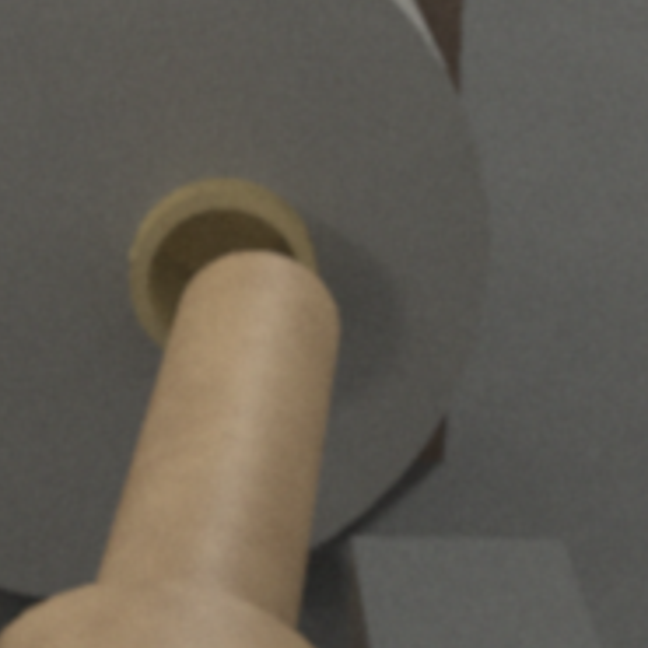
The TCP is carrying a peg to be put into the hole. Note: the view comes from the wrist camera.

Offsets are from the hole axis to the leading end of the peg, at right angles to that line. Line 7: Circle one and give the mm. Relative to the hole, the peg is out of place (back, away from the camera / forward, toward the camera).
Forward, toward the camera, 2 mm

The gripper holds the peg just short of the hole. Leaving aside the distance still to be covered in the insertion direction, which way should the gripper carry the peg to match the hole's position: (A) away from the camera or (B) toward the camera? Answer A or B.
A

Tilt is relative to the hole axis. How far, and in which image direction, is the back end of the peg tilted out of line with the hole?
8° to the left

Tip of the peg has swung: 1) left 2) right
2

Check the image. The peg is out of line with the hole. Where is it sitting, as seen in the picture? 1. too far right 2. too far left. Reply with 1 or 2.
1

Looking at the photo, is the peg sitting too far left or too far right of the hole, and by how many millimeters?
Too far right, 2 mm

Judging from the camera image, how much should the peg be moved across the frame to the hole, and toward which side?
2 mm toward the left

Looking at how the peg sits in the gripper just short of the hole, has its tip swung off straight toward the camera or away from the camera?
Its tip has swung 5° toward the camera.

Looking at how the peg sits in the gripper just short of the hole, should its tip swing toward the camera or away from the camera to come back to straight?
Its tip should swing 5° away from the camera.
